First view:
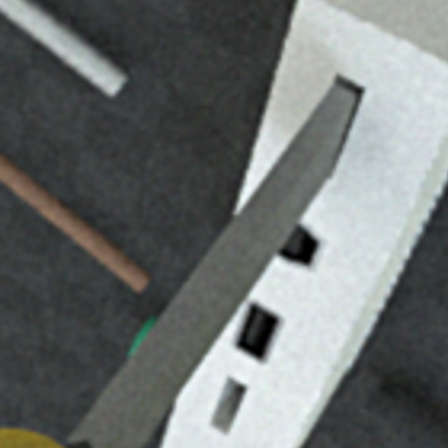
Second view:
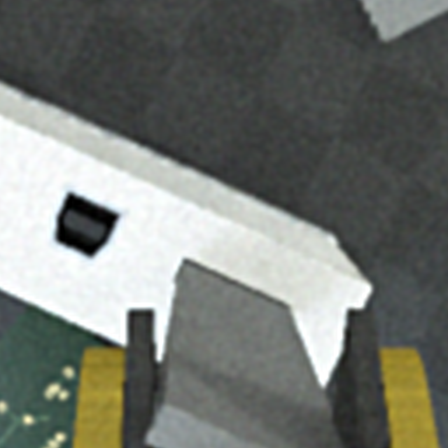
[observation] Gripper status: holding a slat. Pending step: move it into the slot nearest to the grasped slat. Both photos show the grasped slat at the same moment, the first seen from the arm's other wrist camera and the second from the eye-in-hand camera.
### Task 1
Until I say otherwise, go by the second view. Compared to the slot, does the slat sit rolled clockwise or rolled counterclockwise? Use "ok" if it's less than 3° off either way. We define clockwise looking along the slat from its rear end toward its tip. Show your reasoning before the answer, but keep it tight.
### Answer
Across its tip, its midline runs from (180,271) to (286,320)
Matched to the slot, that would run from (180,271) to (286,320)
So it's rolled about 0°
Answer: ok
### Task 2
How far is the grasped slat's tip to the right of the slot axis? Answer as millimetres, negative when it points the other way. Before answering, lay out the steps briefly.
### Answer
Tip at (233,296), slot at (232,294)
Gap along the axis ≈ 1.5 mm
Pushed straight in, it lands at (233,294)
Its miss has a component of 0.6 px right
Scale that way ≈ 6.91 px/mm
Offset = 0.6 / 6.91 = 0.1 mm
Answer: 0.1
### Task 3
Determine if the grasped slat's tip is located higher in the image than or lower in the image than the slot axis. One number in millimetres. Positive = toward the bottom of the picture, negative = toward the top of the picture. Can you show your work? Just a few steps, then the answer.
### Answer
Tip at (233,296), slot at (232,294)
Gap along the axis ≈ 1.5 mm
Pushed straight in, it lands at (233,294)
Its miss has a component of 0.4 px toward the bottom of the picture
Scale that way ≈ 6.83 px/mm
Offset = 0.4 / 6.83 = 0.1 mm
Answer: 0.1
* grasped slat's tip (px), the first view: (329,134)
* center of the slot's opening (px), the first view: (333,128)
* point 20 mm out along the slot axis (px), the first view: (268,222)
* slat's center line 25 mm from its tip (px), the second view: (237,326)
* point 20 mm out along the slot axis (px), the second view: (235,317)
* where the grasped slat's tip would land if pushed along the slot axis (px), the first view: (334,128)
